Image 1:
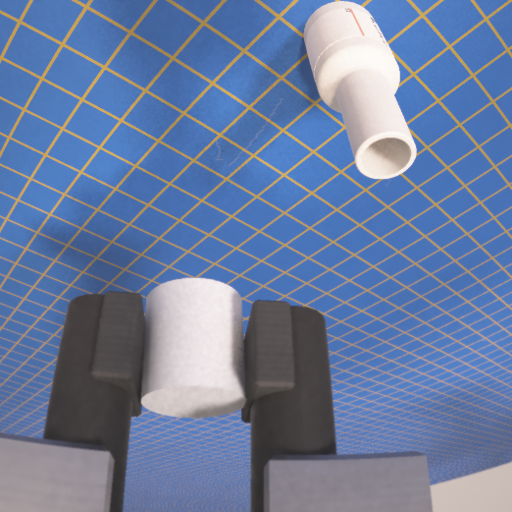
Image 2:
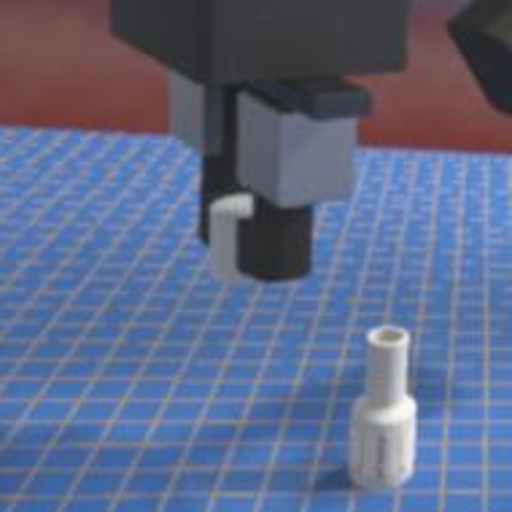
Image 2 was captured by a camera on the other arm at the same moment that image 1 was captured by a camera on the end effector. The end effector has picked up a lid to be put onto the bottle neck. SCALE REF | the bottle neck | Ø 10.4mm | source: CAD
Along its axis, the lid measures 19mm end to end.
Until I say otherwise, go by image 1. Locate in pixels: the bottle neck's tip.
(386, 157)
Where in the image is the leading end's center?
(193, 302)
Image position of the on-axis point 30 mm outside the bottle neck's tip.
(433, 322)
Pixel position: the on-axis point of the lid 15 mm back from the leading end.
(194, 382)
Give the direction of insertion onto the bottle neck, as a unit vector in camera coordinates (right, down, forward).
[0.00, -0.81, 0.59]
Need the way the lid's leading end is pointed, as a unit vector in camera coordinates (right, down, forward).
[-0.03, -0.82, 0.57]
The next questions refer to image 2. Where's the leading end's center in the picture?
(245, 272)
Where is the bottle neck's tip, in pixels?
(388, 336)
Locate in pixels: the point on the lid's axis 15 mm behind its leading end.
(246, 220)
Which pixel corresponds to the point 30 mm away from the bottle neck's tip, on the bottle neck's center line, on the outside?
(393, 232)
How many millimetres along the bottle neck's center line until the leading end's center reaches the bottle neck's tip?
12.8 mm
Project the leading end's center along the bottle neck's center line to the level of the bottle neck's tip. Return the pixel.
(245, 315)
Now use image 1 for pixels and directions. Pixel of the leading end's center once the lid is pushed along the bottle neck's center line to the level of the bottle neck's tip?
(195, 244)
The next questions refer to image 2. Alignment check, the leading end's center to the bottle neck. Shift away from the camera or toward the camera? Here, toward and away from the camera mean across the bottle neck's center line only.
Toward
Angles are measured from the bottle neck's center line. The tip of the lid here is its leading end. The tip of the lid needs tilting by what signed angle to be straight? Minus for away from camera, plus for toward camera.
+2°
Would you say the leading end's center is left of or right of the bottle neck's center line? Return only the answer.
Left
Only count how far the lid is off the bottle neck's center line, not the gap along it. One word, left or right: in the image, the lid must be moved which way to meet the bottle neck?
right
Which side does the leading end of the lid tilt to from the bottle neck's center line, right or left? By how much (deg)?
0 degrees
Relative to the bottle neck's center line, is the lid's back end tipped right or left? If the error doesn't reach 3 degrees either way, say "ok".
ok
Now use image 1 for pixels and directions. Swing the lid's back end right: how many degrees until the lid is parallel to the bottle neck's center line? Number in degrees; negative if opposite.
-1
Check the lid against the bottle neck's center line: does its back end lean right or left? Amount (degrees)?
Right, 1 degree
